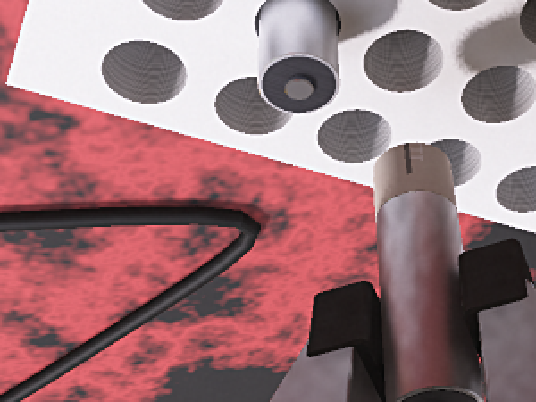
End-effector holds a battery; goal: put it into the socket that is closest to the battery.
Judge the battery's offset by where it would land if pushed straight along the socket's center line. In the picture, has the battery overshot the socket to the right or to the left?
It has overshot to the left.
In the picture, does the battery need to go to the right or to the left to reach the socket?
It needs to go to the right.
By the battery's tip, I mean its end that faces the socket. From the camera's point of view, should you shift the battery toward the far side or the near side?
The near side
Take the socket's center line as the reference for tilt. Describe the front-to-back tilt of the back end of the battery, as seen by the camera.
Leaning toward the camera
